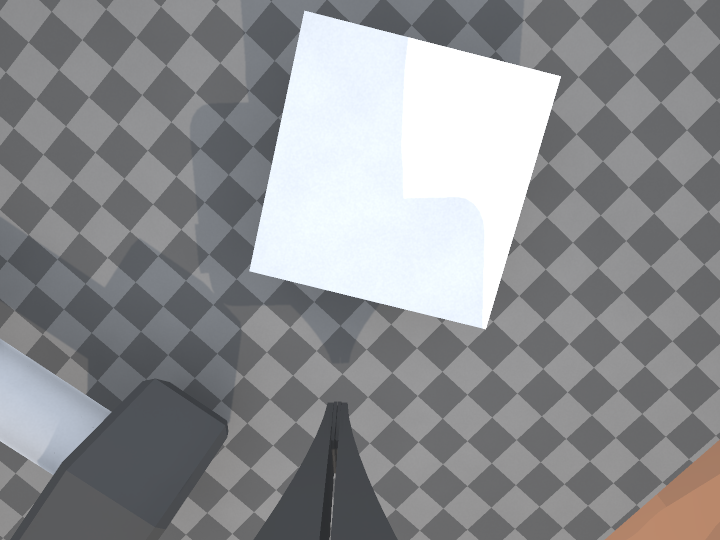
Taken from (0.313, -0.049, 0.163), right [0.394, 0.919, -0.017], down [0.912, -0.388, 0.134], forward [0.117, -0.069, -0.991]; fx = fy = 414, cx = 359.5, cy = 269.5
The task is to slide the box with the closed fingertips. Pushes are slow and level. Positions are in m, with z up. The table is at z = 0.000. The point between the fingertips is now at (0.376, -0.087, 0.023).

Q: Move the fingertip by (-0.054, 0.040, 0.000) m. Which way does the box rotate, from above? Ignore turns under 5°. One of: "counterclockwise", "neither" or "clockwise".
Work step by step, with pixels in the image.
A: The push goes from (338, 417) to (382, 235).
In the image, it goes mostly up.
The center of mass is at (395, 182).
The push's line passes through the center of mass.
Pushing up, through the center of mass, slides it with almost no turn.
Answer: neither

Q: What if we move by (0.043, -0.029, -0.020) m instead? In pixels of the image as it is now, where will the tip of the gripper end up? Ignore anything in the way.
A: (320, 508)

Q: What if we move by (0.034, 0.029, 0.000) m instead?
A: (447, 470)

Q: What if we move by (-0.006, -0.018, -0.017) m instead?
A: (295, 399)

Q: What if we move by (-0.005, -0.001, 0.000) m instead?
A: (331, 407)

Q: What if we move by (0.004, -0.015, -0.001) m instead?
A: (305, 441)

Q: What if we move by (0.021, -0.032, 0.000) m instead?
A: (281, 498)
